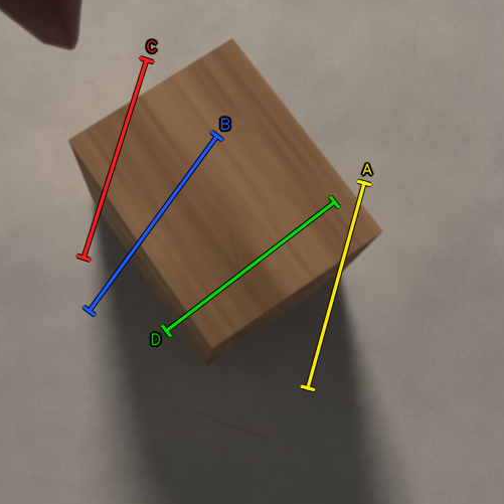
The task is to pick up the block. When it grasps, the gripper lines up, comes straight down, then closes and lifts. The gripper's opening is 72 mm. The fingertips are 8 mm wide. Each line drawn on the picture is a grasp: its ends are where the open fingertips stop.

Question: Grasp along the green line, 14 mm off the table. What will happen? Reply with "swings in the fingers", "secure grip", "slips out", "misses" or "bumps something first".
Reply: secure grip
